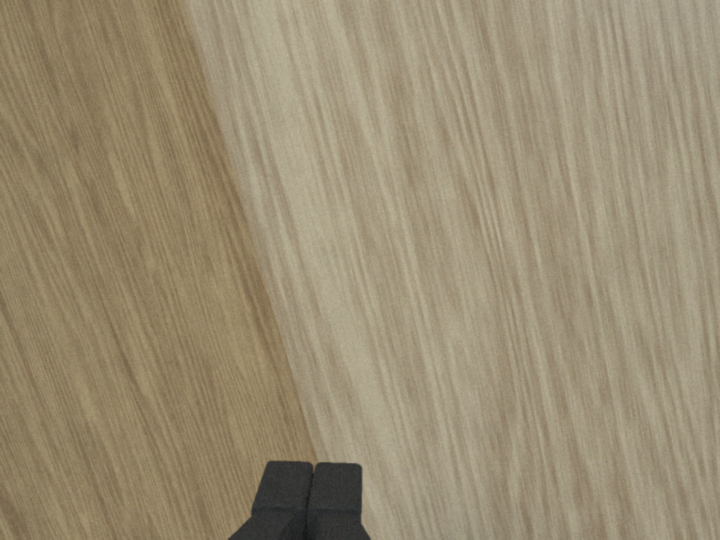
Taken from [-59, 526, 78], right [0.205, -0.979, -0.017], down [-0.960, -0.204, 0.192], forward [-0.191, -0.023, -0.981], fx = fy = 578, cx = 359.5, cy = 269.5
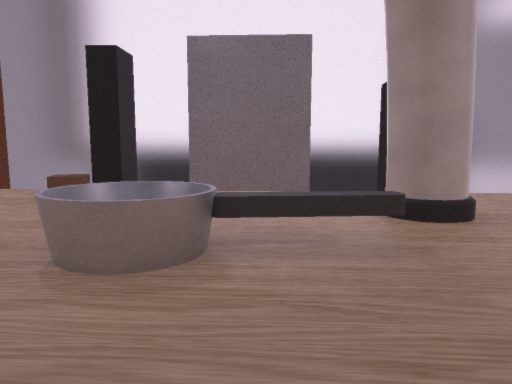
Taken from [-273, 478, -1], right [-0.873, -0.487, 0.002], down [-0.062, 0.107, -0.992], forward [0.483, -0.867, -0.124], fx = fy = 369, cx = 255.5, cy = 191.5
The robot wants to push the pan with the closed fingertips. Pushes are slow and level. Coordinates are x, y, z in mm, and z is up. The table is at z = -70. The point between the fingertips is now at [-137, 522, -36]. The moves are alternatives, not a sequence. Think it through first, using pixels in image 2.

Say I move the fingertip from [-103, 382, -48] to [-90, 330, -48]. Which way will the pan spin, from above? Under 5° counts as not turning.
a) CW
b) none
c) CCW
Center of mass: [153, 226]
Path: [37, 247] to [111, 223]
Looking along the push, its line passes 12 mm left of the center of mass.
Pushing on the left turns it clockwise.
Answer: a

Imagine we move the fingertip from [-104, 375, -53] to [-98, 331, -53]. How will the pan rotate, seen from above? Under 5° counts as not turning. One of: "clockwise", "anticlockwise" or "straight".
Center of mass: [153, 226]
Path: [54, 254] to [118, 233]
Looking along the push, its line passes 2 mm left of the center of mass.
That leaves almost no lever to turn it.
Answer: straight

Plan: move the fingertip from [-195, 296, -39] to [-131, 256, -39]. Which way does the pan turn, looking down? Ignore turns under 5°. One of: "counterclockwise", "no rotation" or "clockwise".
Center of mass: [153, 226]
Path: [294, 217] to [234, 199]
Looking along the push, its line passes 57 mm right of the center of mass.
Pushing on the right turns it counterclockwise.
Answer: counterclockwise
